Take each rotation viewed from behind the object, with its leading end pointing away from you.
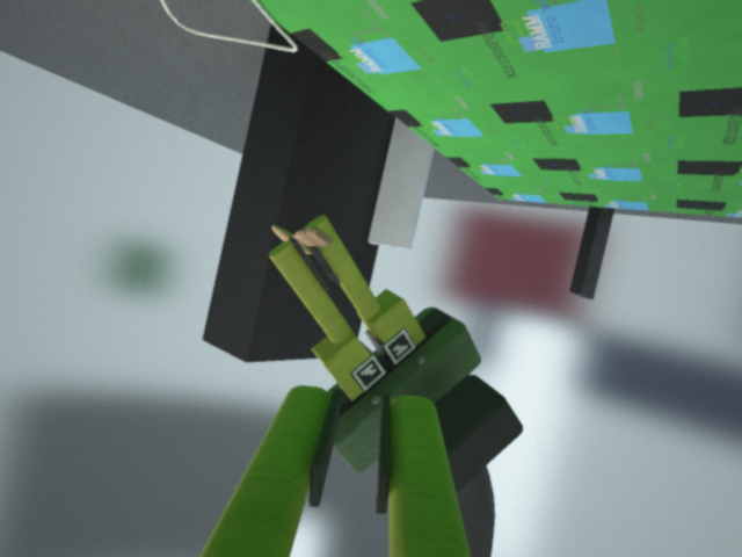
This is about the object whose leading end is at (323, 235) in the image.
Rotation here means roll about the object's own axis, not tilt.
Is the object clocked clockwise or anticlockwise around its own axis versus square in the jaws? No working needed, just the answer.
clockwise
